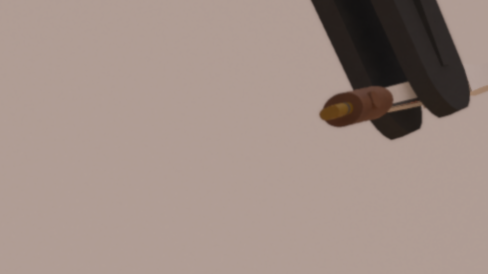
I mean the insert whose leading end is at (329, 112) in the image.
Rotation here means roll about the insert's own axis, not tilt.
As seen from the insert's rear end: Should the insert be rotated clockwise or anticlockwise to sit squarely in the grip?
Clockwise

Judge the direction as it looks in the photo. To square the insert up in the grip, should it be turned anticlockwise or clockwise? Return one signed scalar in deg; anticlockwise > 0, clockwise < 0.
5

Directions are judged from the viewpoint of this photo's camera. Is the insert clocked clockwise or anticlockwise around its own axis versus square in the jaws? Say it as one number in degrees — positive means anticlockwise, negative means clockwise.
-5
